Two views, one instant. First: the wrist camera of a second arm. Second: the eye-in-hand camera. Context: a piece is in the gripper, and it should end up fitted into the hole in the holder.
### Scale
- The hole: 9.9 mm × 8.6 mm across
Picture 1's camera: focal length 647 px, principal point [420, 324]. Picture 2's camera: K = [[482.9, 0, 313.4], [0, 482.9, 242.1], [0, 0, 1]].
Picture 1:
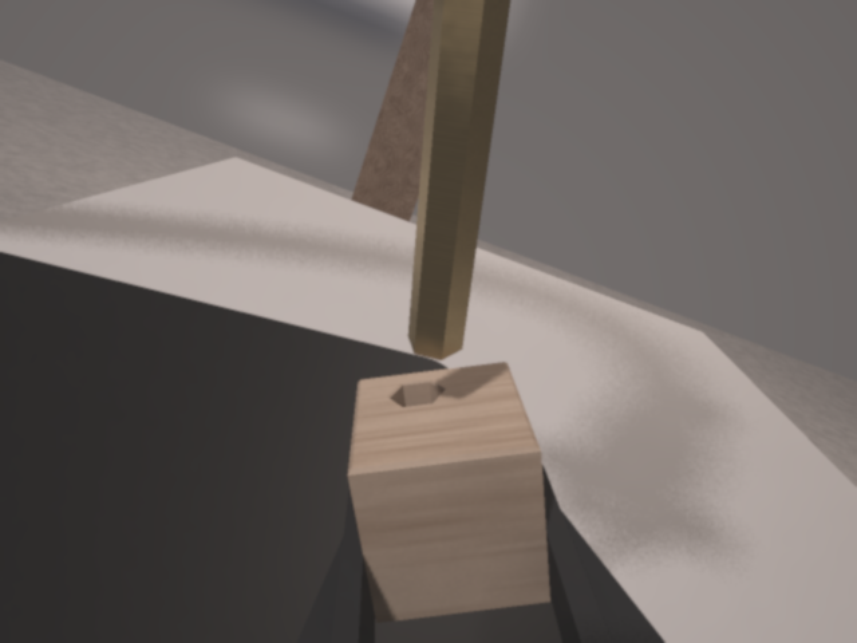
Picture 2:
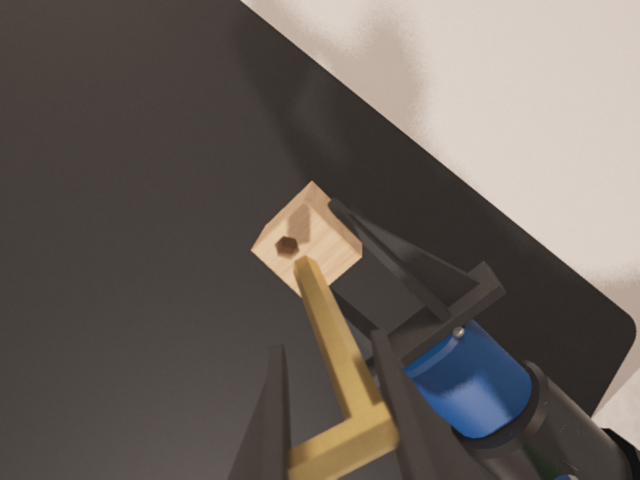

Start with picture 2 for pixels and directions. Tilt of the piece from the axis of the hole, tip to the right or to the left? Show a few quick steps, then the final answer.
Tip at [304, 266]
50 mm back along its center line: [337, 346]
If it were straight, that would be at [281, 343]
The difference has a component of 54.2 px to the right
At about 3.84 px/mm, that's 54.2 / 3.84 = 14.1 mm
Its rear end leans asin(14.1 / 50) = 16° that way, so its tip points to the left
=> left
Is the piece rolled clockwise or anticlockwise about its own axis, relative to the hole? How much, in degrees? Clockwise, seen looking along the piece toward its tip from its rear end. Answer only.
clockwise, 20°
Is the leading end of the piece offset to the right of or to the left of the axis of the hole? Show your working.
Tip at [304, 266], hole at [286, 247]
Gap along the axis ≈ 12.0 mm
Pushed straight in, it lands at [308, 253]
Its miss has a component of 21.9 px to the right
Scale that way ≈ 2.65 px/mm
Offset = 21.9 / 2.65 = 8.3 mm
=> right
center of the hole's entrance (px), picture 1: [416, 392]
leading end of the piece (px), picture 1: [434, 345]
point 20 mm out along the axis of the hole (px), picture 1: [401, 288]
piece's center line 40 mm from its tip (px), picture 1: [461, 95]
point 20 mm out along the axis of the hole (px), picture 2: [278, 269]
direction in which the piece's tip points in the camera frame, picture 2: [-0.19, -0.37, 0.91]
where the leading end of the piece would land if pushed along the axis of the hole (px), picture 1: [442, 409]
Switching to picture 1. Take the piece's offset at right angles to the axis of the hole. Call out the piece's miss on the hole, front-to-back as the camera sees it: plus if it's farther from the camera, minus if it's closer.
-7.2 mm
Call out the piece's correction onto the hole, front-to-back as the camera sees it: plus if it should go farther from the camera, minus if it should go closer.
+7.2 mm
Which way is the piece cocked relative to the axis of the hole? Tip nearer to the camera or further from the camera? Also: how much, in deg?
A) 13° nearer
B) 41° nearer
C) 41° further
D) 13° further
D
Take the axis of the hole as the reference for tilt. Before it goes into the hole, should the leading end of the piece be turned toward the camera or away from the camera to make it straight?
toward
